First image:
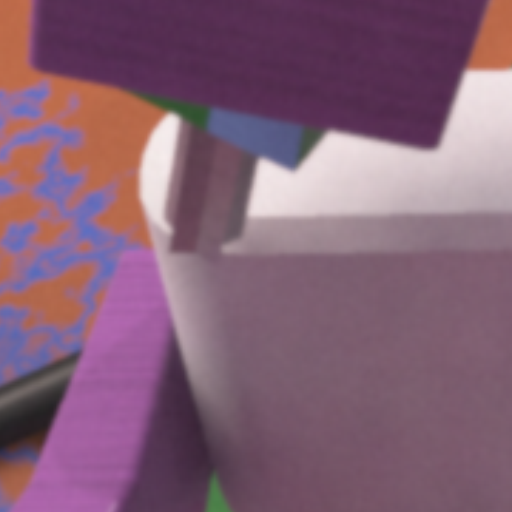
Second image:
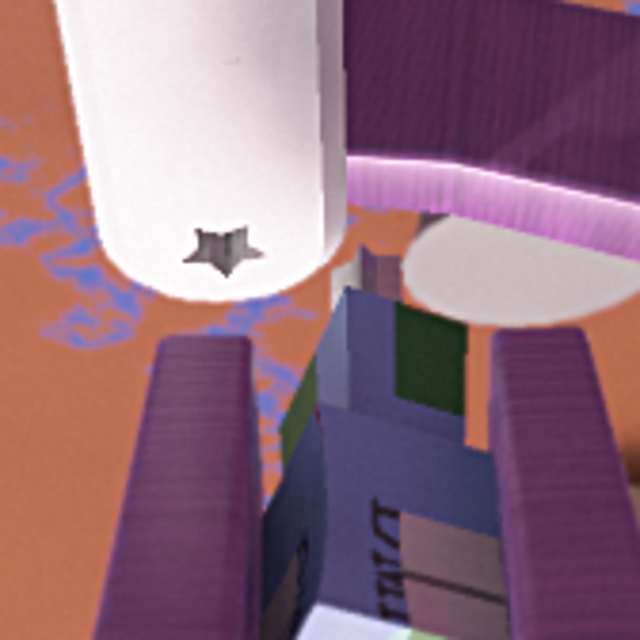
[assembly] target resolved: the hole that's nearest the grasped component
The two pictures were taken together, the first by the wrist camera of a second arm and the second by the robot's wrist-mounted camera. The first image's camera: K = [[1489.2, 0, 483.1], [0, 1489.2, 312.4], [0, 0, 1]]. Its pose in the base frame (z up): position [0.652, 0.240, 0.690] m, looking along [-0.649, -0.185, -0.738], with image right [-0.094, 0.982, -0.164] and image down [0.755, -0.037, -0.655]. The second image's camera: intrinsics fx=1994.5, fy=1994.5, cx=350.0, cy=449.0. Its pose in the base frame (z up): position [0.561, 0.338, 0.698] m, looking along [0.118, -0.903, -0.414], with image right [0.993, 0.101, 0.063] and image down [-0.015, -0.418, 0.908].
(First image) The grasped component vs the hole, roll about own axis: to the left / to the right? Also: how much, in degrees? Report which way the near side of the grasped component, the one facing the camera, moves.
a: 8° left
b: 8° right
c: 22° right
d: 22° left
d
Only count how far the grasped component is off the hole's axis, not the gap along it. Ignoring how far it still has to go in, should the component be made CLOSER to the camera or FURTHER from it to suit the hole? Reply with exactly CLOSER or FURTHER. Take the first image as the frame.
FURTHER
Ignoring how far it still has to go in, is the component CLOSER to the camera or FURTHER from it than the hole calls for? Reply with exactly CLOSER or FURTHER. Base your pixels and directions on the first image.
CLOSER
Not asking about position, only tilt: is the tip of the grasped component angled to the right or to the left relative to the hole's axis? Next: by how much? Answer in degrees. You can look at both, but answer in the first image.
Left, 17°
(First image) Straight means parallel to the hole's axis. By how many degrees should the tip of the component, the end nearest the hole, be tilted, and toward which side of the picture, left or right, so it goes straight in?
17° to the right
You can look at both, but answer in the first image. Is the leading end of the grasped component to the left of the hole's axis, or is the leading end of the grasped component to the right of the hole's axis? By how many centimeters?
Left, 0.47 cm
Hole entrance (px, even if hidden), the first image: (247, 141)
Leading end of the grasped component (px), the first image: (199, 237)
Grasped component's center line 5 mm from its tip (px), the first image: (210, 185)
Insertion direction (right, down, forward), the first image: [0.02, 0.65, 0.76]
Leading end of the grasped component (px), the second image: (369, 270)
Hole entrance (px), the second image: (223, 250)
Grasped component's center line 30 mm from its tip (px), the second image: (374, 528)
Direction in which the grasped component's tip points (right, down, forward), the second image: [-0.01, -0.65, 0.76]
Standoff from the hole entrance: 0.14 cm
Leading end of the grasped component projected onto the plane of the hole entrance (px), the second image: (367, 256)
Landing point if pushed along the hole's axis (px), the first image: (202, 251)
